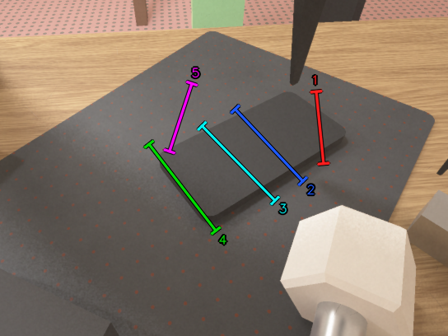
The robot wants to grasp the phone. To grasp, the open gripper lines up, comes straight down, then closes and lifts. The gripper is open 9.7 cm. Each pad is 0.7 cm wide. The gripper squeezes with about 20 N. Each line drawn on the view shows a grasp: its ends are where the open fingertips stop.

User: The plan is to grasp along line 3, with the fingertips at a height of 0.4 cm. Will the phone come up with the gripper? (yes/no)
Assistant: yes
